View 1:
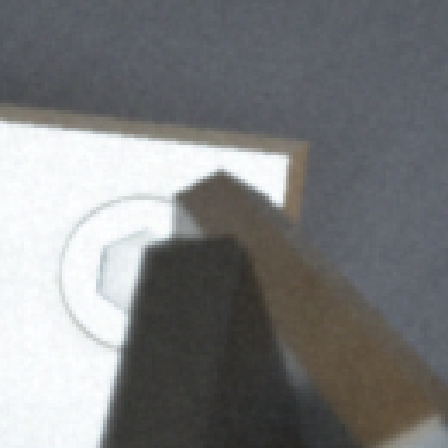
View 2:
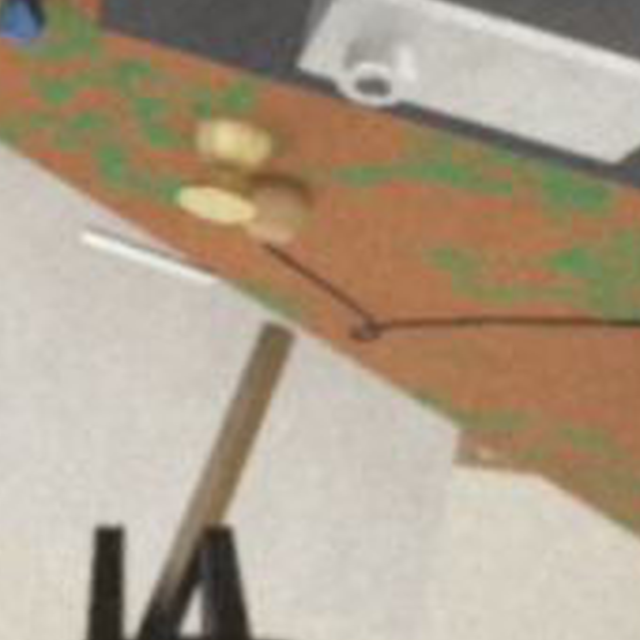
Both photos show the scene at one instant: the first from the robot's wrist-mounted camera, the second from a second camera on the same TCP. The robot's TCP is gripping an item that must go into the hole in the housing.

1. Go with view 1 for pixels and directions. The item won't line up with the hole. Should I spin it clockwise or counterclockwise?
Spin it 6° clockwise.

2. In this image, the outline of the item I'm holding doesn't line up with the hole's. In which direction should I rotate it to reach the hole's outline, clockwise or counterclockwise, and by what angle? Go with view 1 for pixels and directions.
Clockwise, 6°.

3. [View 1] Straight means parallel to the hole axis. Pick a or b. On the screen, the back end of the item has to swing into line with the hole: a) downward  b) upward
b
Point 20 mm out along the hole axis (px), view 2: (351, 182)
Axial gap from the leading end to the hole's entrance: 49.6 mm
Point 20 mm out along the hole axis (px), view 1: (133, 272)
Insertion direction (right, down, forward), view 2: [0.26, -0.94, 0.23]
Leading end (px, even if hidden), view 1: (218, 218)

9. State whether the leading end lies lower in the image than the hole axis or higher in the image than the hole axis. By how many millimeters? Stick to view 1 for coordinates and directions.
3.4 mm higher

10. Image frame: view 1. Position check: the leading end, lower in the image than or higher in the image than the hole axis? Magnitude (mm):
3.4 mm higher
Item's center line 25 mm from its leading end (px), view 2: (229, 452)
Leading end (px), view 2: (278, 330)
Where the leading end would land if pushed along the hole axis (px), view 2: (335, 88)

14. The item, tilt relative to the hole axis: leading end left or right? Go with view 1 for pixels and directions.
Left

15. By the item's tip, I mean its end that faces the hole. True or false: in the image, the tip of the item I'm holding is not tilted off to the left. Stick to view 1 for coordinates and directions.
False
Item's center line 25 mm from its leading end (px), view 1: (284, 301)
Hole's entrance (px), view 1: (140, 274)
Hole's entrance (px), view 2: (372, 86)
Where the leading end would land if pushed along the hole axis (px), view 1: (218, 234)
